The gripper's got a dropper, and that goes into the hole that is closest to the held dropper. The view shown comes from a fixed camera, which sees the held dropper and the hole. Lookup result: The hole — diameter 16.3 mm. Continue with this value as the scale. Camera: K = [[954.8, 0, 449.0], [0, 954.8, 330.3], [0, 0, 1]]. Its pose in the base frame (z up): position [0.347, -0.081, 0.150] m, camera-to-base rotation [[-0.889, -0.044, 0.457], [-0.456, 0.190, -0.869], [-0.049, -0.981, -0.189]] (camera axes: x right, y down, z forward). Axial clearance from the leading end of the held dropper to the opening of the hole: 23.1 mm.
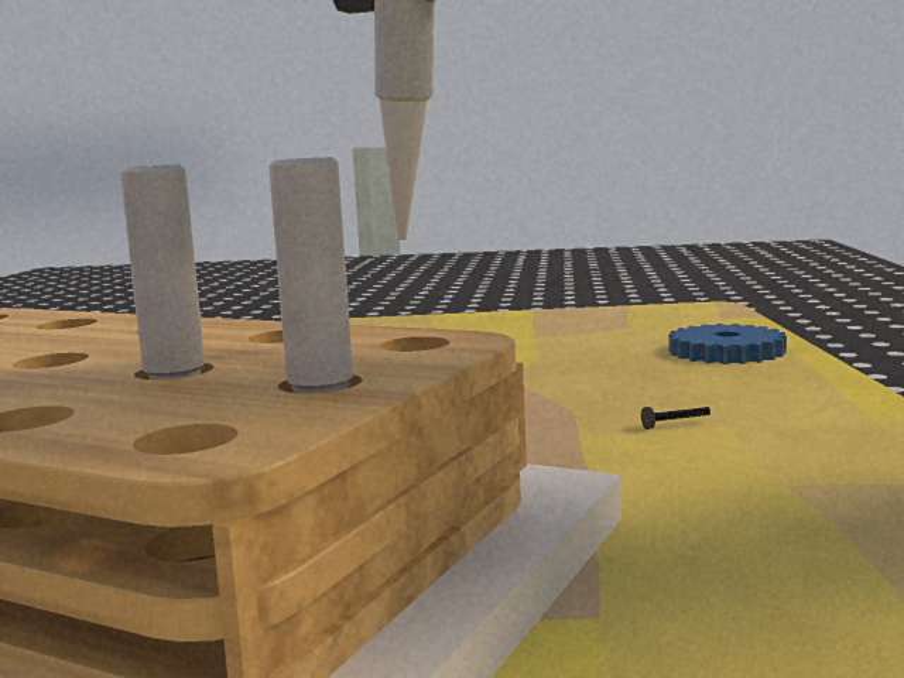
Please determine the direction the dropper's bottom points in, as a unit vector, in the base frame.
[0.13, -0.09, -0.99]
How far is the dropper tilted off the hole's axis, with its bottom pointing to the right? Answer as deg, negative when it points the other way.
-3.9
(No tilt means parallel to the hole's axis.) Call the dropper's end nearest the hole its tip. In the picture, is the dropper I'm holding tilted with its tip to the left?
Yes
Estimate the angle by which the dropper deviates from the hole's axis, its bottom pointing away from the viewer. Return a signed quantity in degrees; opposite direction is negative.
8.3
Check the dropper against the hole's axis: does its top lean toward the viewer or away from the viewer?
Toward
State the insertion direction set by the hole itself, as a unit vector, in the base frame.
[0.00, 0.00, -1.00]
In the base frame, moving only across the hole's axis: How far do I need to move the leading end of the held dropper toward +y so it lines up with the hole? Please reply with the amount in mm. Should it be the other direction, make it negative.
6.2
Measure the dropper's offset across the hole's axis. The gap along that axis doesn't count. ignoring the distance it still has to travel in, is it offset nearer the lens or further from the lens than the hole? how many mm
further from the lens, 8.0 mm
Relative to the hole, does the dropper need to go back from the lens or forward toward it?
Forward toward the lens, 8.0 mm.
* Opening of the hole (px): (414,343)
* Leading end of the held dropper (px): (401,239)
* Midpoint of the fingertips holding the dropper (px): (411,4)
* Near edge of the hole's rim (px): (415,351)
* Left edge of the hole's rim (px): (378,345)
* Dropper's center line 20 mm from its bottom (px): (402,151)
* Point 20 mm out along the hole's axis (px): (409,255)
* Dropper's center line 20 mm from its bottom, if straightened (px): (396,150)
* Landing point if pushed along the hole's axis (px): (407,337)
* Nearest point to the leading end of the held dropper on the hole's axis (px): (408,242)
